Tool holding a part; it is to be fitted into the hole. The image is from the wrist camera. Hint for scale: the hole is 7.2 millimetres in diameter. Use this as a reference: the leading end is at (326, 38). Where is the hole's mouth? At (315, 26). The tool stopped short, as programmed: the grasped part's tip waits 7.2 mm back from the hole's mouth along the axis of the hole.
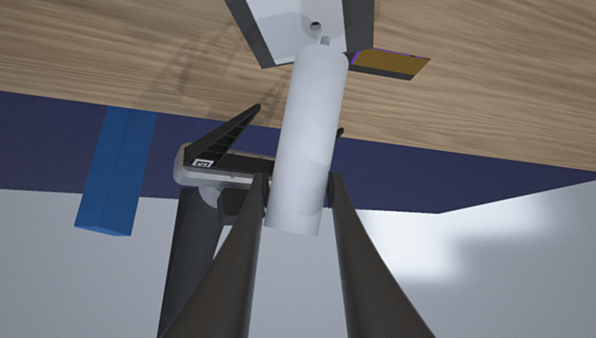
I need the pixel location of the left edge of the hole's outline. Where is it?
(309, 27)
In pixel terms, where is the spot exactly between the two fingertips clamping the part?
(297, 179)
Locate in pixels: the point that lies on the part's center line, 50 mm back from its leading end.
(312, 112)
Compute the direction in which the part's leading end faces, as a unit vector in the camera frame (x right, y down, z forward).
[0.18, -0.96, 0.19]
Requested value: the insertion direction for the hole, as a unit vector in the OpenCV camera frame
[0.00, -0.94, 0.34]
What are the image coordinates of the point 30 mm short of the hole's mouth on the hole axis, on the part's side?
(316, 65)
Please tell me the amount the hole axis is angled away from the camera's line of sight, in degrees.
41°
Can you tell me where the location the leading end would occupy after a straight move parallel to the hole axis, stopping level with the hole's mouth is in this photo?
(325, 29)
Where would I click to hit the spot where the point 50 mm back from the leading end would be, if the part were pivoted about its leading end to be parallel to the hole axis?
(329, 107)
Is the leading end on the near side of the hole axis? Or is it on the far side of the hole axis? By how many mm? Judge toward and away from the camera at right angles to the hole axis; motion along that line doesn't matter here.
far side, 3 mm
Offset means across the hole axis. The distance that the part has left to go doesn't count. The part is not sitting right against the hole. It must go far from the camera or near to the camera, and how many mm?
Near to the camera, by 3 mm.
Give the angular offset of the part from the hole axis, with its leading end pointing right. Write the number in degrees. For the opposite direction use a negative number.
11
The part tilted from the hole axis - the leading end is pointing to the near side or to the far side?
near side
